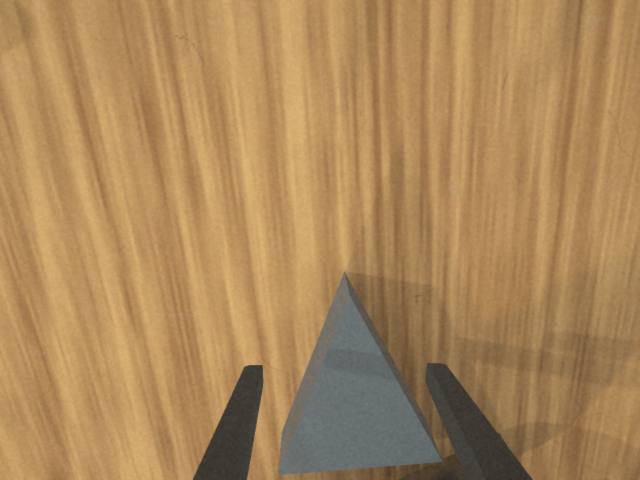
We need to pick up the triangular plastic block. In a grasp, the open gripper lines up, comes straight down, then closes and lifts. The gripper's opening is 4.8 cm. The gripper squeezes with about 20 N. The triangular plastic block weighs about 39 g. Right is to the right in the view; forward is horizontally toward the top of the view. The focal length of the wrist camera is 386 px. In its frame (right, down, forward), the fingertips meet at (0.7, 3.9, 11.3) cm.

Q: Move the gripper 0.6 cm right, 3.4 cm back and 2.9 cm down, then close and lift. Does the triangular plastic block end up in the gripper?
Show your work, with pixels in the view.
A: Open fingertips: (289, 400) and (412, 399)
Their height above the table: 0.5 cm
Way in: a finger hits the triangular plastic block at (427, 435).
Answer: No.
